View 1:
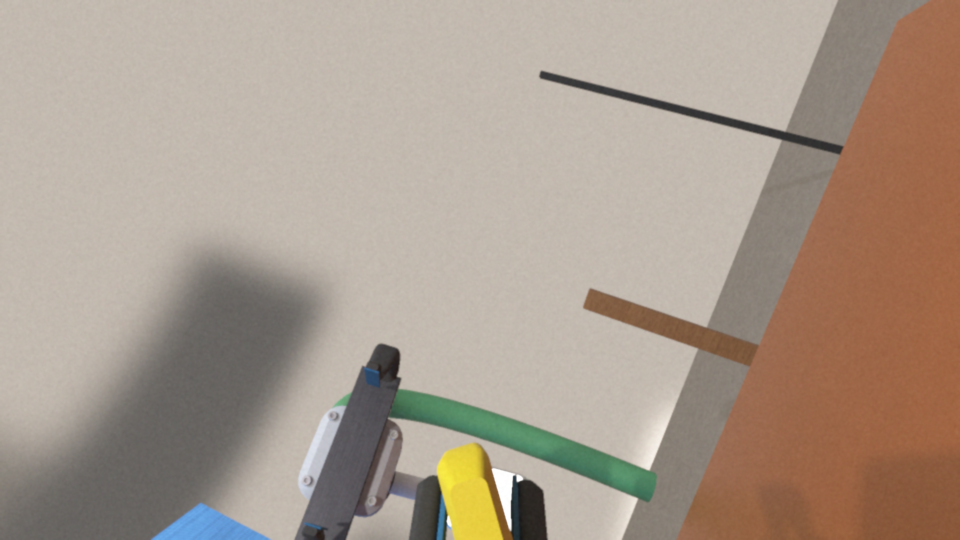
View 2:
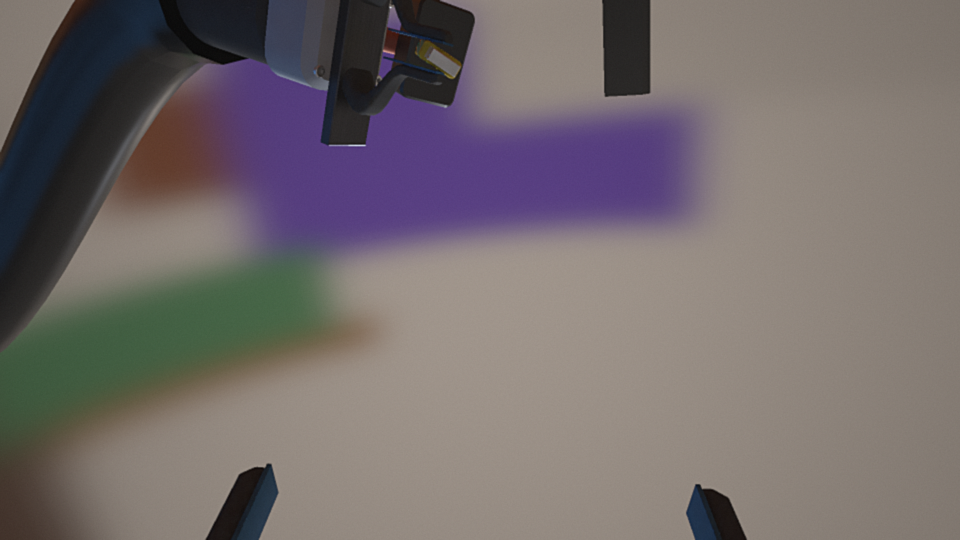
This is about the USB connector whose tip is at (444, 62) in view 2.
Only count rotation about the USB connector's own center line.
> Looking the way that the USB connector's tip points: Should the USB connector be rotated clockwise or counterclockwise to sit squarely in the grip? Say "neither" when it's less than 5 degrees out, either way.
Clockwise

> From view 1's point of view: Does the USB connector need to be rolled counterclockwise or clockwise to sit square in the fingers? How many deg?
19 degrees clockwise

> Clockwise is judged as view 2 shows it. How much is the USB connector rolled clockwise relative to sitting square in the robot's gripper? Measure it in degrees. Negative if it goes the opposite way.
19

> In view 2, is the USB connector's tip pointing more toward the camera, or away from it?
Toward

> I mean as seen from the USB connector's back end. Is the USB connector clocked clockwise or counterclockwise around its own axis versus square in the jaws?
Counterclockwise
